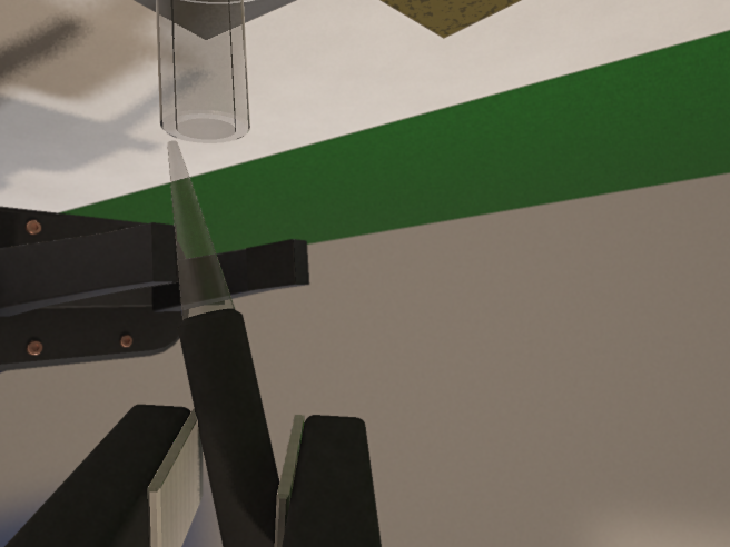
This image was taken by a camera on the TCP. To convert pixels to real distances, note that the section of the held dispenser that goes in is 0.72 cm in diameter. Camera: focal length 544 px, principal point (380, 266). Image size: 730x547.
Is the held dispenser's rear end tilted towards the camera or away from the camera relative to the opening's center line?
towards
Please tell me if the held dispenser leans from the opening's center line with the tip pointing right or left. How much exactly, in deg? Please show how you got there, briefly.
Tip at (172, 142)
50 mm back along its center line: (245, 485)
If it were straight, that would be at (185, 495)
The difference has a component of 60.6 px right
At about 7.72 px/mm, that's 60.6 / 7.72 = 7.8 mm
Its rear end leans asin(7.8 / 50) = 9° that way, so its tip points left
So: left, 9°
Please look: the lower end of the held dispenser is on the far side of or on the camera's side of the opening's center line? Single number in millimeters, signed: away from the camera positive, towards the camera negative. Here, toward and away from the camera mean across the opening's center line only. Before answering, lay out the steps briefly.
Tip at (172, 142), opening at (206, 129)
Gap along the axis ≈ 1.6 mm
Pushed straight in, it lands at (172, 132)
Its miss has a component of 4.3 px away from the camera
Scale that way ≈ 2.46 px/mm
Offset = 4.3 / 2.46 = 1.7 mm
So: 1.7
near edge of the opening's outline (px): (206, 118)
